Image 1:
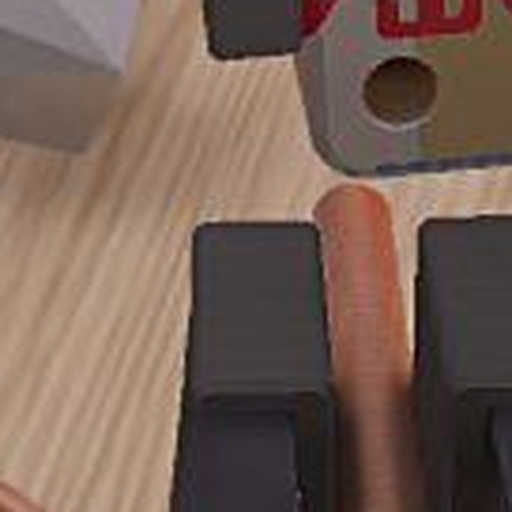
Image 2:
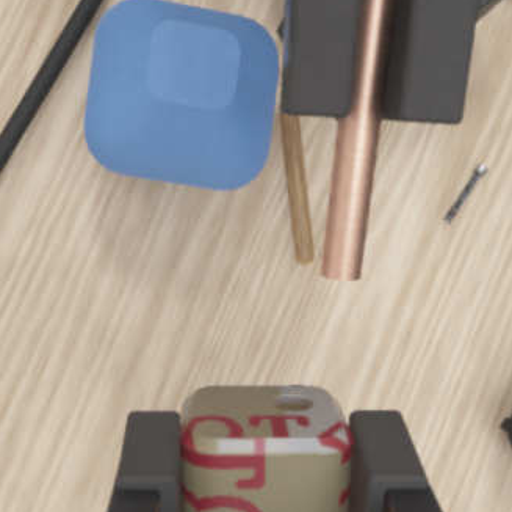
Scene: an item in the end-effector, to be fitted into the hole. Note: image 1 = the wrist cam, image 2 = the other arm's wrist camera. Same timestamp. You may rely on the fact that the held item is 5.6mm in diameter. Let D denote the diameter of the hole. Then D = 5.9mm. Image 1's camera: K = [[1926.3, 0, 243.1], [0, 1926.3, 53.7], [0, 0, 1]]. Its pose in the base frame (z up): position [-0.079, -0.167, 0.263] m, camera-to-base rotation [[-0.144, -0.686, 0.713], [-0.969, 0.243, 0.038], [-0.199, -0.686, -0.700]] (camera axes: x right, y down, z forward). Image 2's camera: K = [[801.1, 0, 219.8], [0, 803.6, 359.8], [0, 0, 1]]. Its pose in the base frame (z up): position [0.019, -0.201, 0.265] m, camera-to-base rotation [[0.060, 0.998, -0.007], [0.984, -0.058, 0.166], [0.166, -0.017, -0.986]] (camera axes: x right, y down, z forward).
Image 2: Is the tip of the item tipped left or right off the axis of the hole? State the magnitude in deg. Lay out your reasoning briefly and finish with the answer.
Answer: Tip at (340, 275)
30 mm back along its center line: (369, 38)
If it were straight, that would be at (352, 37)
The difference has a component of 17.0 px right
At about 8.21 px/mm, that's 17.0 / 8.21 = 2.1 mm
Its back end leans asin(2.1 / 30) = 4° that way, so its tip points left
=> left, 4°

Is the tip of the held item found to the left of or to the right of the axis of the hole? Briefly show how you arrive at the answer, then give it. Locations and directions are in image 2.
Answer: Tip at (340, 275), hole at (292, 402)
Gap along the axis ≈ 18.3 mm
Pushed straight in, it lands at (333, 400)
Its miss has a component of 41.5 px right
Scale that way ≈ 7.03 px/mm
Offset = 41.5 / 7.03 = 5.9 mm
=> right

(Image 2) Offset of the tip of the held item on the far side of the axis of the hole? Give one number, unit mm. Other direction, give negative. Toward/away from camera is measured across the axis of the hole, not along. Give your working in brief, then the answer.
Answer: Image 2: tip at (340, 275), hole at (292, 402)
Image 1: tip at (351, 218), hole at (400, 93)
Let g be the gap along the axis, d the offset away from image 2's camera, and s the offset to the right in image 2
s ≈ 5.9 mm
In image 2 it looks 17.3 mm out along the axis: 0.92 g + 0.38 d - 0.01 s = 17.3
In image 1 it looks 7.2 mm out along the axis: 0.45 g + 0.83 d - 0.33 s = 7.2
Solving: g = 18.4 mm, d = 1.0 mm
=> 1.0

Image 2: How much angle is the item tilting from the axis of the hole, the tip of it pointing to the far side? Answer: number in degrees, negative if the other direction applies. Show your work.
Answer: If it were straight, the item would be seen about 77° from end-on
It's seen about 77° from end-on
Its back end leans 77 - 77 = 0°
=> 0

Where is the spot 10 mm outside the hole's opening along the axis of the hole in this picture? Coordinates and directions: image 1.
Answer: (419, 150)

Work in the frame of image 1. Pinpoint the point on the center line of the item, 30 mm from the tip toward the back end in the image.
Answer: (377, 486)

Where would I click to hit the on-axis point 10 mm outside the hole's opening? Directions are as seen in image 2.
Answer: (294, 335)

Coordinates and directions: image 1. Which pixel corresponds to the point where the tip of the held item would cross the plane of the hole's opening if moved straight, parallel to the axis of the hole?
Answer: (324, 105)
